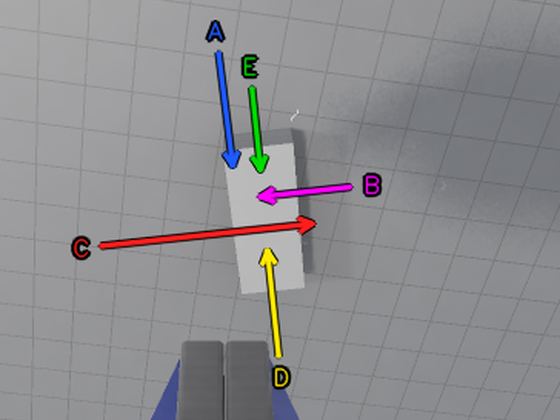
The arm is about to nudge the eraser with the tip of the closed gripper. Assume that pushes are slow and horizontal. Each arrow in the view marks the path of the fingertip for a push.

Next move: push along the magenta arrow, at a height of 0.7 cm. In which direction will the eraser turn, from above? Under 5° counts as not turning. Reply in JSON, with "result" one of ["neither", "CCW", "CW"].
{"result": "CCW"}
